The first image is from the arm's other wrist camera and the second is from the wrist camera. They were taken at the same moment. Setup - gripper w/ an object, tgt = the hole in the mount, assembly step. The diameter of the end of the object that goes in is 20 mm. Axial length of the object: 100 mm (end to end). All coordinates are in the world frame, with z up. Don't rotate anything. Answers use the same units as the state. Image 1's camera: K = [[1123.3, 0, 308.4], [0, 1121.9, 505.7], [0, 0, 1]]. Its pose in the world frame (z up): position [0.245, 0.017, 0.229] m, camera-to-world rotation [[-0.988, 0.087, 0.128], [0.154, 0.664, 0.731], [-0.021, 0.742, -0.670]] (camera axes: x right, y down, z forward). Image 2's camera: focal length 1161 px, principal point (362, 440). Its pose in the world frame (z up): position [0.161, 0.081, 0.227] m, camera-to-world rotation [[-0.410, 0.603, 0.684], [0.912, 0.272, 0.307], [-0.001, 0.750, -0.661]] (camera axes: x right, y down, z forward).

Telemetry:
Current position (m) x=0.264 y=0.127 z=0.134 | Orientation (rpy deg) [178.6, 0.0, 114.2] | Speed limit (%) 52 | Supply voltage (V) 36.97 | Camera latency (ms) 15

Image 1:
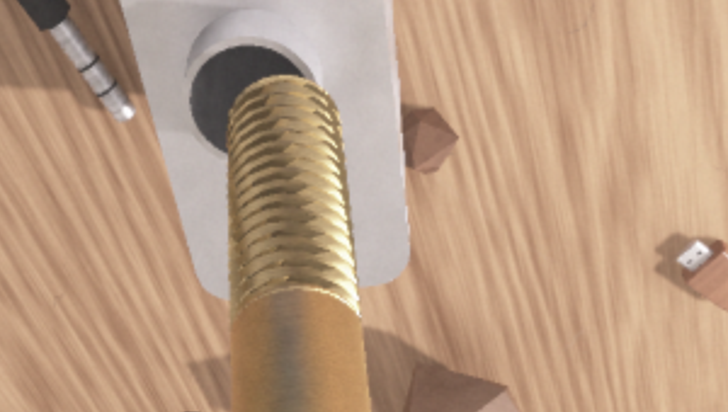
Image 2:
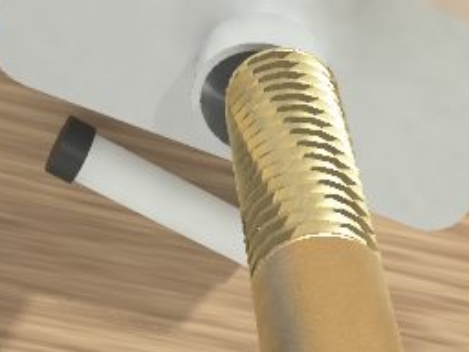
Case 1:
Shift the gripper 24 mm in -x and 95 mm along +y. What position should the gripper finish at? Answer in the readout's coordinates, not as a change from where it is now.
x=0.240 y=0.222 z=0.134
